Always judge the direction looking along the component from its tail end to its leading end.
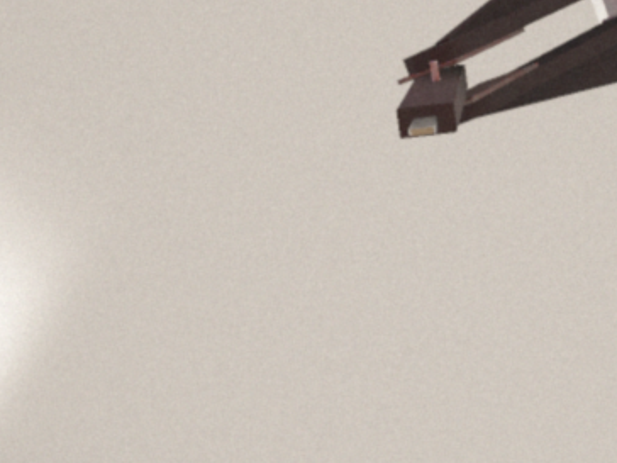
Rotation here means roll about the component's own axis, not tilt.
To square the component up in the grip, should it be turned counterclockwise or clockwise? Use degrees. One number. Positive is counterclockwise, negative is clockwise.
-14
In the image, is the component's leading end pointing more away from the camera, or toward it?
toward
